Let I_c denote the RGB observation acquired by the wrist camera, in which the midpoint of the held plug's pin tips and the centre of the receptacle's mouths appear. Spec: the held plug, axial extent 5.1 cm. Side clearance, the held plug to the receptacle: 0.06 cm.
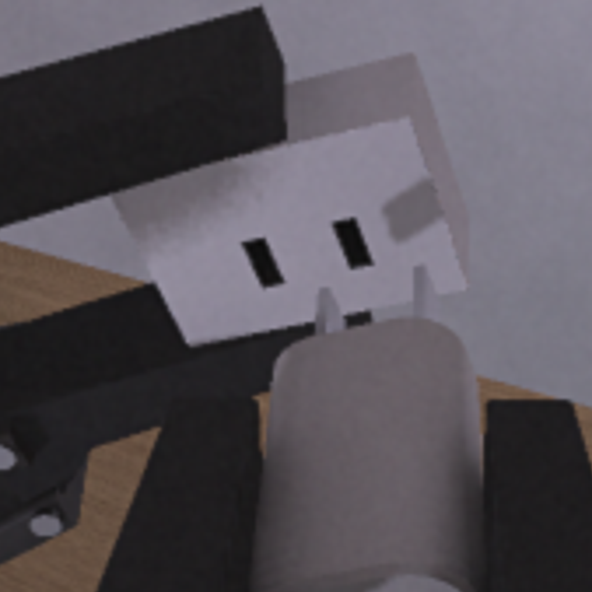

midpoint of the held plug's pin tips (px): (378, 292)
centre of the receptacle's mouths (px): (307, 253)
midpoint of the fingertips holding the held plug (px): (372, 485)
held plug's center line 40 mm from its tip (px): (371, 542)
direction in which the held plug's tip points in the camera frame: [0.00, -0.64, 0.77]
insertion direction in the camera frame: [0.03, -0.62, 0.79]
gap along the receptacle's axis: 8.8 mm
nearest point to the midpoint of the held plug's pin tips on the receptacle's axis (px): (301, 295)
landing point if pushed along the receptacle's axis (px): (382, 250)
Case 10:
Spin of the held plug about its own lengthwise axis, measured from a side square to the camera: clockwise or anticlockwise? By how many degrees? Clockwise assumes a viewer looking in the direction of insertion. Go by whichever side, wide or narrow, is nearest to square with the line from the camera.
anticlockwise, 19°
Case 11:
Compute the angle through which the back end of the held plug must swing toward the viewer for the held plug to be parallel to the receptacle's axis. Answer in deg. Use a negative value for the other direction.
+1
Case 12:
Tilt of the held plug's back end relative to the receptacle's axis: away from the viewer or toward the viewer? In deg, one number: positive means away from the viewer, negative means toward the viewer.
+1
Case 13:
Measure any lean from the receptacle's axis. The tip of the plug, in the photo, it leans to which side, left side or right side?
left
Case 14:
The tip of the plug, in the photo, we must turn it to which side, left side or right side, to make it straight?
right
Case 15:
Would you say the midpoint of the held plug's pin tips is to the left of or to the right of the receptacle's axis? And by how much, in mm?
right, 9.9 mm
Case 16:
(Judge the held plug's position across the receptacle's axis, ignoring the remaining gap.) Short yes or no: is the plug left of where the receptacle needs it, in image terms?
No
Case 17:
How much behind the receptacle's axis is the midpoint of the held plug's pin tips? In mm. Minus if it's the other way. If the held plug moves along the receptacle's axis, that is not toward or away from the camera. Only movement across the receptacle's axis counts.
-2.1
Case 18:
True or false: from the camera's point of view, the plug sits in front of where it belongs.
True
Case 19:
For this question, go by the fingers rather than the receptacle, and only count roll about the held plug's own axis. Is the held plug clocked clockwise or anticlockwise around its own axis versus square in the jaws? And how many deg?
anticlockwise, 17°
